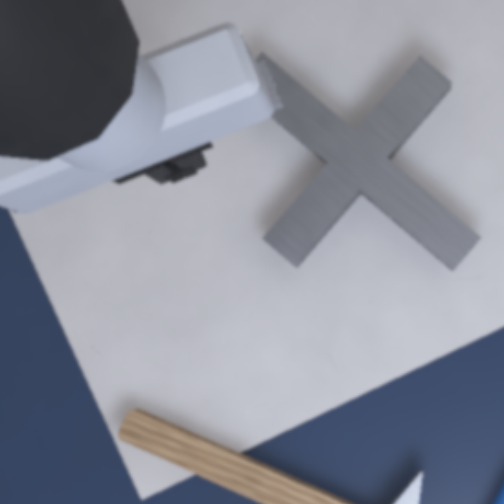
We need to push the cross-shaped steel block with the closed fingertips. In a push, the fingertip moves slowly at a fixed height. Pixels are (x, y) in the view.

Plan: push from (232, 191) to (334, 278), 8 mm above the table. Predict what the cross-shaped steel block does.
It slides, and turns counterclockwise by about 35° (seen from above).
